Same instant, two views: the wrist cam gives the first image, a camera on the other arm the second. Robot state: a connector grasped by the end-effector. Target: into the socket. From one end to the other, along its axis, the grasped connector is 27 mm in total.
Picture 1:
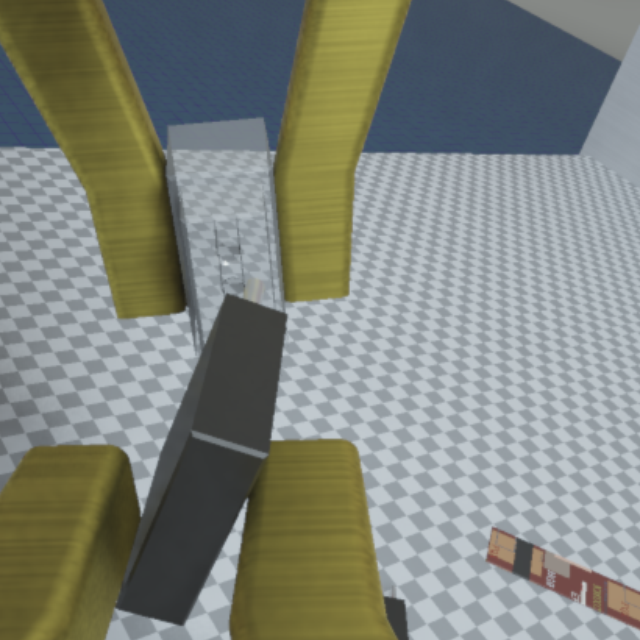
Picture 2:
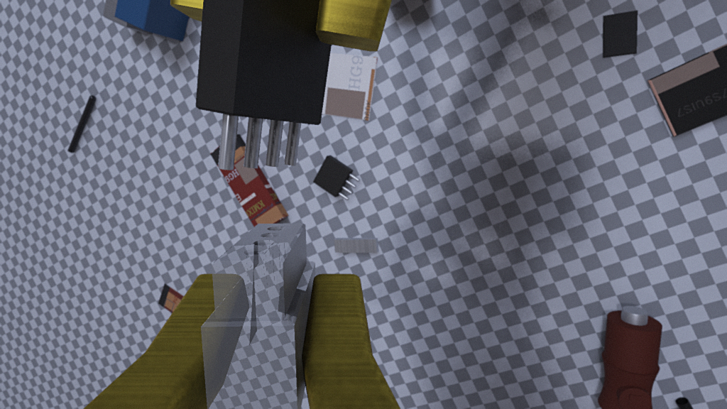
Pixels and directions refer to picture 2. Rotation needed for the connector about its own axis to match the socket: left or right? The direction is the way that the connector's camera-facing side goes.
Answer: right

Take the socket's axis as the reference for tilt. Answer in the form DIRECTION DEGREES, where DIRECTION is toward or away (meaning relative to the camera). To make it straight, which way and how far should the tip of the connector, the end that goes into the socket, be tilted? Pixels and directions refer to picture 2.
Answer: toward 5

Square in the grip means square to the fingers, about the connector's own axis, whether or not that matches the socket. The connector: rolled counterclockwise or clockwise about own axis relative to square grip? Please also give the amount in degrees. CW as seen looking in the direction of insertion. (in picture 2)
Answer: 25° clockwise

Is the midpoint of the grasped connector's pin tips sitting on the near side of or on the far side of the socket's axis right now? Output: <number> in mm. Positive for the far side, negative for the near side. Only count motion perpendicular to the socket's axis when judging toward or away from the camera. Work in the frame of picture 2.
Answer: -4

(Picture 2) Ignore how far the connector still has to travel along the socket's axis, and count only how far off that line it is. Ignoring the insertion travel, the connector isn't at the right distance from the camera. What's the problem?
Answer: It's too close to the camera.
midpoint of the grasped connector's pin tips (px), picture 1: (230, 342)
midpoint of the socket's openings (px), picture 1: (235, 306)
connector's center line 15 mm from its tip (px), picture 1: (209, 437)
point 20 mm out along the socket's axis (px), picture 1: (244, 419)
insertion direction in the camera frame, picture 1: [-0.18, -0.53, 0.83]
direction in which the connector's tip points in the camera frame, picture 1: [-0.01, -0.50, 0.86]
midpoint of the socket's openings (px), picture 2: (267, 238)
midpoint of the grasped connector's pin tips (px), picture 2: (261, 166)
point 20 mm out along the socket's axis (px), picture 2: (261, 116)
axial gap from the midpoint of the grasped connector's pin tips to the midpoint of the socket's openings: 12 mm
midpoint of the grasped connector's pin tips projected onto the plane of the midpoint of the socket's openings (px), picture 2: (265, 245)
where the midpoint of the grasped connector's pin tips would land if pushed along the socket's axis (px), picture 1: (226, 278)

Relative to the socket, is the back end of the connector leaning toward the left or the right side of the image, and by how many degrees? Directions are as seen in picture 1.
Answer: Toward the left side, 10 degrees

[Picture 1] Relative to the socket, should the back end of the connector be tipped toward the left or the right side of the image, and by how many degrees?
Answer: Toward the right side, 10 degrees
